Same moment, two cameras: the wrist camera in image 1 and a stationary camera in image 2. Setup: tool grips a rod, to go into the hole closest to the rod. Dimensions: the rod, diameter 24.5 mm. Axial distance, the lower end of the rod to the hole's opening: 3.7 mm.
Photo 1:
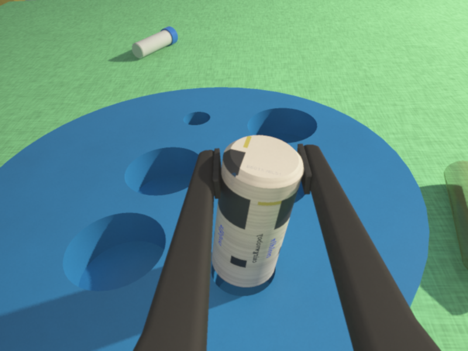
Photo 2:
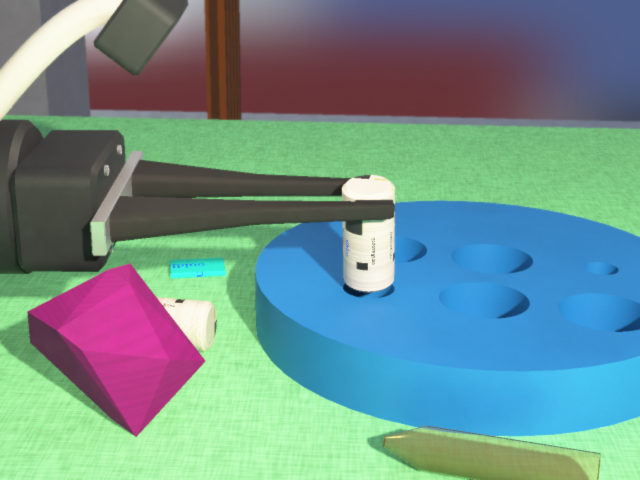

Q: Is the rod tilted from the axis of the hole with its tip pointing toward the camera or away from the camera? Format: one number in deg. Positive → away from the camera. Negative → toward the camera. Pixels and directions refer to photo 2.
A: 9.5
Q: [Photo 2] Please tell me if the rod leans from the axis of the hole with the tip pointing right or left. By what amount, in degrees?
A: 1.8 degrees right
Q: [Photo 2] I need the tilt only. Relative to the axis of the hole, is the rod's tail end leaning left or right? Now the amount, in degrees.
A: 1.8 degrees left
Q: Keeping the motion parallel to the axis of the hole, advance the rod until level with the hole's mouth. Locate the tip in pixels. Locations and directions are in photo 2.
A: [368, 288]
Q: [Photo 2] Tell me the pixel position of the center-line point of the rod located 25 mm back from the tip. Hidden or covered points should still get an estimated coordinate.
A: [368, 236]
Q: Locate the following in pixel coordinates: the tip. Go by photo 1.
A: [243, 262]
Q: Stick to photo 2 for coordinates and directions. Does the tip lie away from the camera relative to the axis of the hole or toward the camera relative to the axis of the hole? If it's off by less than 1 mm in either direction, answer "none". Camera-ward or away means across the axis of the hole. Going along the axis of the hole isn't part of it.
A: none
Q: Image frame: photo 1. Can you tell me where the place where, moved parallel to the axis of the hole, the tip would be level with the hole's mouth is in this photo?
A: [243, 268]
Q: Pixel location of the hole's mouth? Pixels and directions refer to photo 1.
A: [243, 268]
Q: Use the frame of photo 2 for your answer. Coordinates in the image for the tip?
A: [368, 281]
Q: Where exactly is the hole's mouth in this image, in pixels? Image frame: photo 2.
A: [368, 288]
